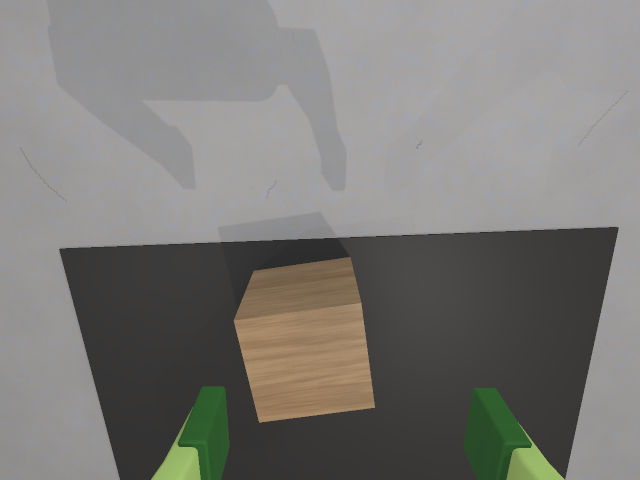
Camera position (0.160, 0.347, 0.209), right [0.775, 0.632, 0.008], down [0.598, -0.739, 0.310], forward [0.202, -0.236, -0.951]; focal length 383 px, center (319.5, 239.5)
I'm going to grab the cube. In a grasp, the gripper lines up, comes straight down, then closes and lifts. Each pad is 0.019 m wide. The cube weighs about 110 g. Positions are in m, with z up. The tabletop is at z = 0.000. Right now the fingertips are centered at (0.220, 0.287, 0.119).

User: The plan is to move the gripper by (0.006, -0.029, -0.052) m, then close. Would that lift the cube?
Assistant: No.

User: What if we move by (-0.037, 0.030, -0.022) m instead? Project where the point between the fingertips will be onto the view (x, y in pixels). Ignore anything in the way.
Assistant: (313, 241)

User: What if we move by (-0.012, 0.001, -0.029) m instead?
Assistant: (317, 336)

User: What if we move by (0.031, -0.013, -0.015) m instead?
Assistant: (387, 452)

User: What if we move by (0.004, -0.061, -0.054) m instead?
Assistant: (261, 416)

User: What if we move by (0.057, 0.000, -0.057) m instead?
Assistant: (431, 387)
